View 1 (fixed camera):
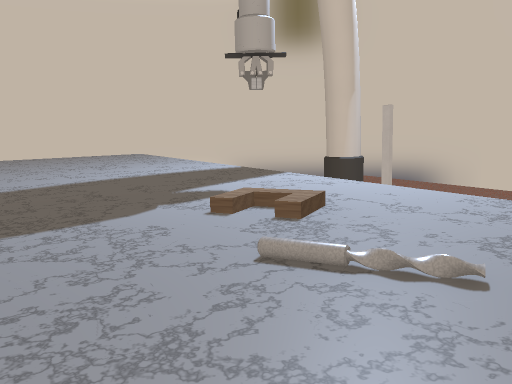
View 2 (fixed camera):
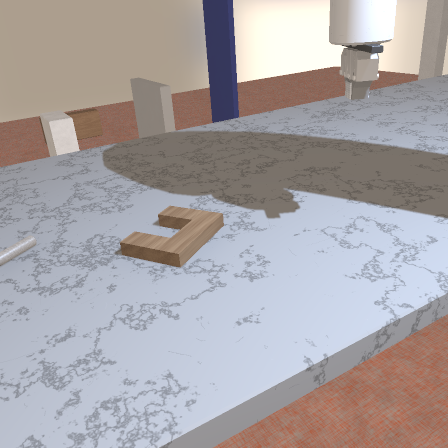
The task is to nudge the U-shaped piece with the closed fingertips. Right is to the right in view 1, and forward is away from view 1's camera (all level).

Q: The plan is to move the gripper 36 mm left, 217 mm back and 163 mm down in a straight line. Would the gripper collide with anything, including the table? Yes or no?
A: Yes
